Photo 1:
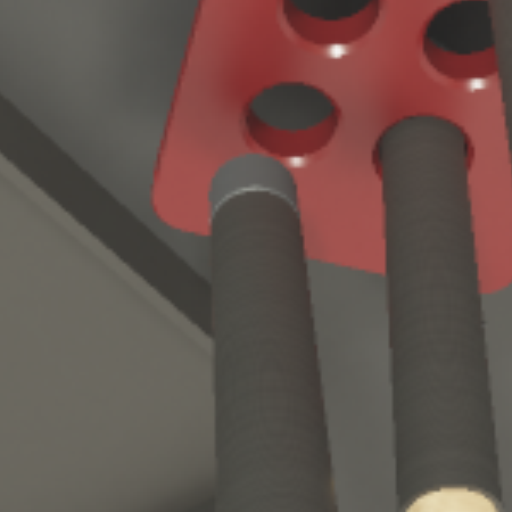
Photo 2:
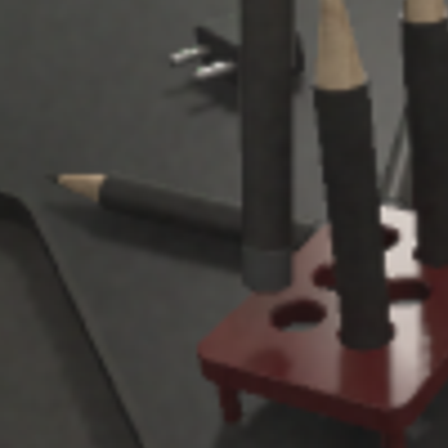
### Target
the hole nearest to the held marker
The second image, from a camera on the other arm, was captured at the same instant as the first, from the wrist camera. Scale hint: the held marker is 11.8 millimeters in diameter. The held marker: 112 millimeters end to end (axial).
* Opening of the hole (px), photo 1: (291, 125)
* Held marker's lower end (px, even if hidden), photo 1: (252, 190)
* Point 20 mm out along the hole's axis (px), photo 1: (290, 219)
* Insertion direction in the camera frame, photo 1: [-0.01, -0.74, 0.68]
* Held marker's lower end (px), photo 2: (267, 285)
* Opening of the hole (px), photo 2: (297, 315)
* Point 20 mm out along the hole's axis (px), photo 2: (287, 245)
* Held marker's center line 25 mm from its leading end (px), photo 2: (267, 184)
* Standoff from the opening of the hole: 0.010 m
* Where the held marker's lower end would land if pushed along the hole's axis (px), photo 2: (273, 321)
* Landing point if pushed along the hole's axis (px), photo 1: (254, 142)
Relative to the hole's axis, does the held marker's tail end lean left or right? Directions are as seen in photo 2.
Right
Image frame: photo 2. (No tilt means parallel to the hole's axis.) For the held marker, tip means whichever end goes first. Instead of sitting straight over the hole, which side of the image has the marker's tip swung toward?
Left
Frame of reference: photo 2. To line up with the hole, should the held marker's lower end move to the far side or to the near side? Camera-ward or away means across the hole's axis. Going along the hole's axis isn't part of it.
Far side
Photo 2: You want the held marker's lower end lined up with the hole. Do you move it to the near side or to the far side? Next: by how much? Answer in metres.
0.001 m to the far side
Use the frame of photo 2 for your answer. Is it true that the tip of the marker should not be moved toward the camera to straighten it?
Yes
